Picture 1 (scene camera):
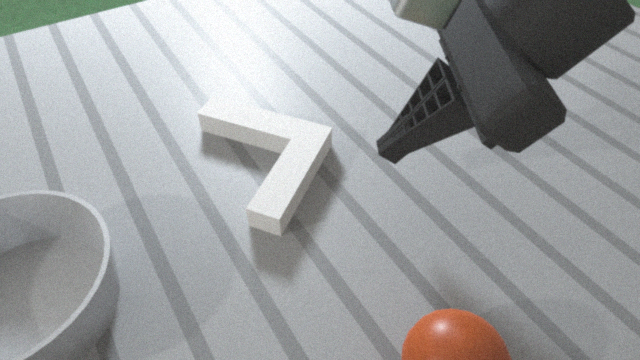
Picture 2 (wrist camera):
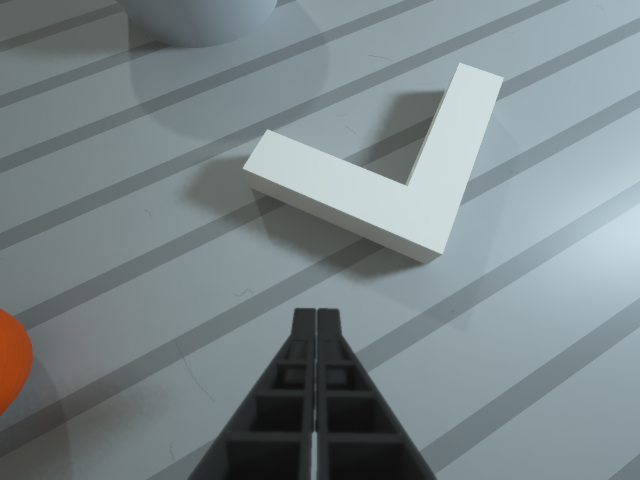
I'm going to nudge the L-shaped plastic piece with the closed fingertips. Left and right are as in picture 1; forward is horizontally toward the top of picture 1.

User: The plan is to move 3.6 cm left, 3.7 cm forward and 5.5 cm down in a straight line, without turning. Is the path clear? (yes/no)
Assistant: no
